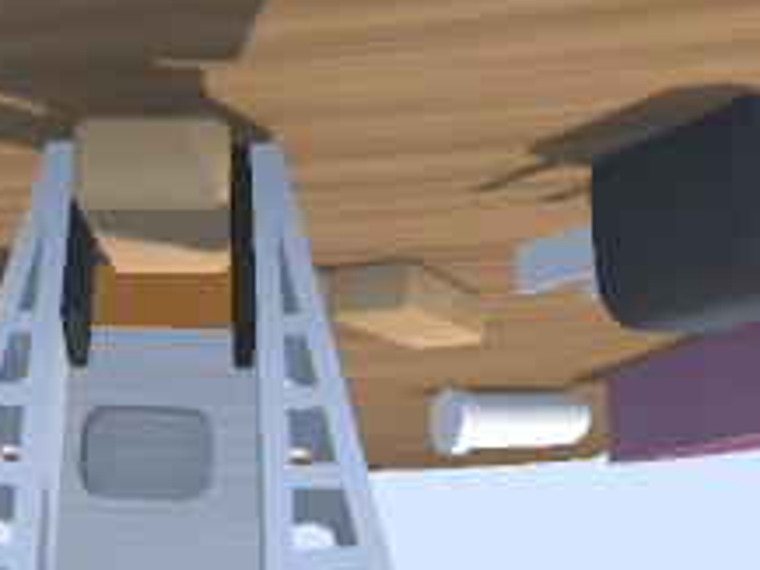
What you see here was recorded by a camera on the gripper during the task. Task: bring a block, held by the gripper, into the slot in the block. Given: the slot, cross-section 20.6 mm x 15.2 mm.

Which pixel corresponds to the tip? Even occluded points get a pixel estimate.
[170, 237]
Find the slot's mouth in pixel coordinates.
[146, 452]
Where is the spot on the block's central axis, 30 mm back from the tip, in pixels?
[155, 181]
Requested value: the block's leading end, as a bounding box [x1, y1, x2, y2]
[117, 207, 222, 266]
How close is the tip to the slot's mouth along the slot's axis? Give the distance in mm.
Hard to tell from nearly end-on: about 30 to 50 mm. A look from the side would help.
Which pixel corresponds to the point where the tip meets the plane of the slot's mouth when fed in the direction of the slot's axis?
[186, 299]
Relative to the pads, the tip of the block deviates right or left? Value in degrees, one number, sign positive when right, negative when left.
1
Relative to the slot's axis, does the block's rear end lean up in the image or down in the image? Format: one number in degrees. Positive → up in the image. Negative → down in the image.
-3
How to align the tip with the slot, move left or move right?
left
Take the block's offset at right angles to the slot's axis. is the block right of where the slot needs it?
yes
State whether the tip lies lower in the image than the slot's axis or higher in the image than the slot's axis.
higher
